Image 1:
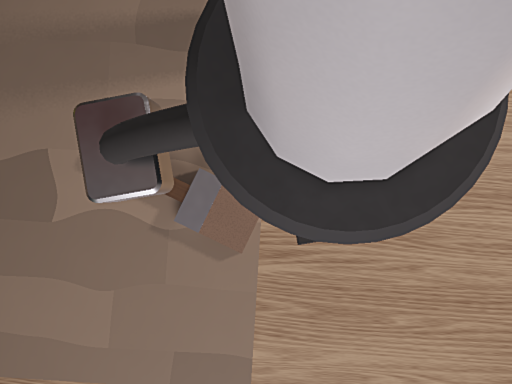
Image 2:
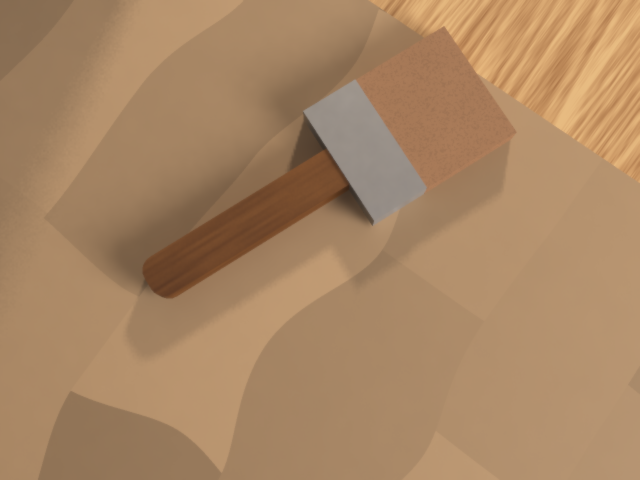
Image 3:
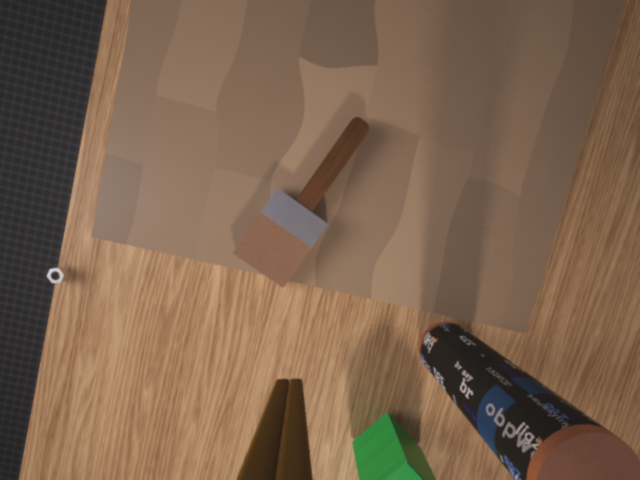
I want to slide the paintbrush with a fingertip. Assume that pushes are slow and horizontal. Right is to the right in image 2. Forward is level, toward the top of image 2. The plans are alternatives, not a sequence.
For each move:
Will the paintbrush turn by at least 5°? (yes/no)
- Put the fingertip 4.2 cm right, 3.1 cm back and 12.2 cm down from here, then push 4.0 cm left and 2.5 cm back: no
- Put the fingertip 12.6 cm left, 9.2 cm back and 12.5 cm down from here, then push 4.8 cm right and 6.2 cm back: yes
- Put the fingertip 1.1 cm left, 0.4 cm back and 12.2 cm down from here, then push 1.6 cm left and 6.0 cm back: yes
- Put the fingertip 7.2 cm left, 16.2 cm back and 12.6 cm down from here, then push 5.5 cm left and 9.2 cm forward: yes
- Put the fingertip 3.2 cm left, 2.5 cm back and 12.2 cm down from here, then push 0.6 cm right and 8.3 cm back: yes
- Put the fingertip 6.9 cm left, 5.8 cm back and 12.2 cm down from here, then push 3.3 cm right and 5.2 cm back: yes
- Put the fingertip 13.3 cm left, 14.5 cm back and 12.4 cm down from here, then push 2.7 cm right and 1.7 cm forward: no
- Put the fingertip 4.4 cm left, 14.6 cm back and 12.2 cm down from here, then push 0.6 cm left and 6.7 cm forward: yes
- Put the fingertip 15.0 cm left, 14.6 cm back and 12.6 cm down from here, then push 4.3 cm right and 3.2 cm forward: no
